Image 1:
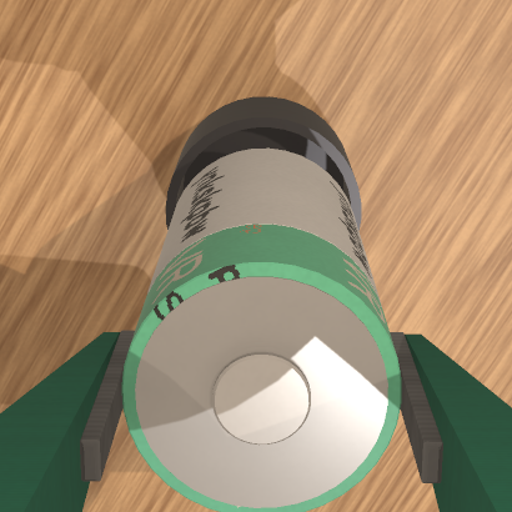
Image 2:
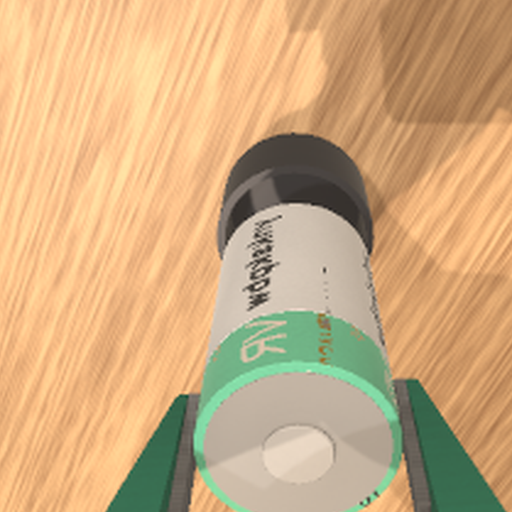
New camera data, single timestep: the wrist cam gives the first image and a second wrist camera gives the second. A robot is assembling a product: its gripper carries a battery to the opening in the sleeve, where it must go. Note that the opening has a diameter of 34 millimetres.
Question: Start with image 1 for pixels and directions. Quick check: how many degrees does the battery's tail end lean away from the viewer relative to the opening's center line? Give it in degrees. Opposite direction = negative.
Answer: 0
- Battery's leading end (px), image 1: (263, 238)
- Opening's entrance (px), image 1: (263, 213)
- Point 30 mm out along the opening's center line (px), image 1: (263, 264)
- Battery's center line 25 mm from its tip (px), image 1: (262, 288)
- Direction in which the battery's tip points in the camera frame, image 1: [0.00, -0.26, 0.97]
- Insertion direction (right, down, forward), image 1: [0.00, -0.26, 0.97]
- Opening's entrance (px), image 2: (295, 239)
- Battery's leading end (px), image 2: (295, 271)
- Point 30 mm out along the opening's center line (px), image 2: (296, 301)
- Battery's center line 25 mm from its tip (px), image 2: (296, 330)
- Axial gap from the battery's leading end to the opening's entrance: 16.3 mm
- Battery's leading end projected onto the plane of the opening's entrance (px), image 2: (295, 240)
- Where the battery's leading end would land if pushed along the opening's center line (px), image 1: (263, 213)
